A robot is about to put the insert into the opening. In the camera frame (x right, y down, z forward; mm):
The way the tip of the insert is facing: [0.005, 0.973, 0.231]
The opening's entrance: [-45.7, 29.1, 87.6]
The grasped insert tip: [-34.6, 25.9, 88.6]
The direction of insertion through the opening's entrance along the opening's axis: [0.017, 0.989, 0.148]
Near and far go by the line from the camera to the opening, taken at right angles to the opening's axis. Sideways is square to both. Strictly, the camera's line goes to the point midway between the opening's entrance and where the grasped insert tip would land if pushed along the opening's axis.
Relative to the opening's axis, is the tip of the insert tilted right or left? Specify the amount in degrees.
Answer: 2° right

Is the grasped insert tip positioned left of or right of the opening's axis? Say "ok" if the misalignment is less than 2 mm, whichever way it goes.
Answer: Right

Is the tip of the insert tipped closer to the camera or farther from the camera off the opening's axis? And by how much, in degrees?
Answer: 5° farther
